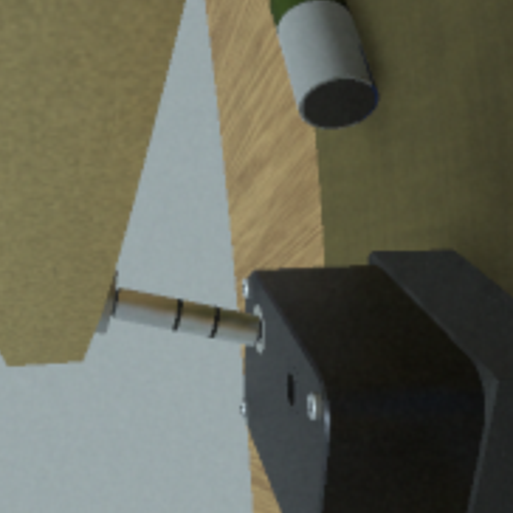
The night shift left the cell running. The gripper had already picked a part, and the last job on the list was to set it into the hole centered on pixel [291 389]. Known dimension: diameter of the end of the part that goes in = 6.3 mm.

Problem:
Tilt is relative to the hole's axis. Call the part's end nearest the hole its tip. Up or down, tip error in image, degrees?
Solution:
Down 15°
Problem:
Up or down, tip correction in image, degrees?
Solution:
Up 15°
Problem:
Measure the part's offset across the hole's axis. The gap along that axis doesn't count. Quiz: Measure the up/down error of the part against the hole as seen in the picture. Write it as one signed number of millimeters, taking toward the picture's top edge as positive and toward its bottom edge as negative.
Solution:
+12 mm
